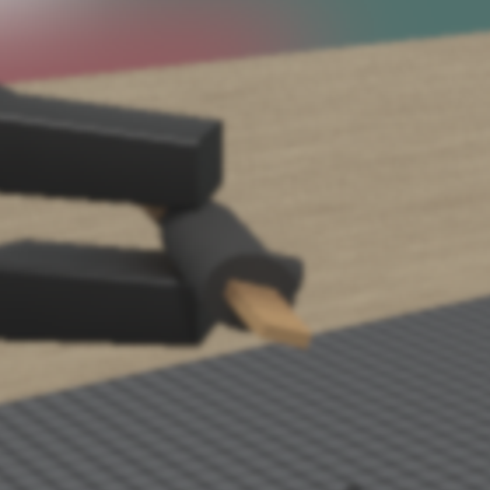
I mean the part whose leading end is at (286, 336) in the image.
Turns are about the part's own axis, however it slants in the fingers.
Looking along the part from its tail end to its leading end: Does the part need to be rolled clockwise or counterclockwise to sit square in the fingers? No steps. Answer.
Clockwise
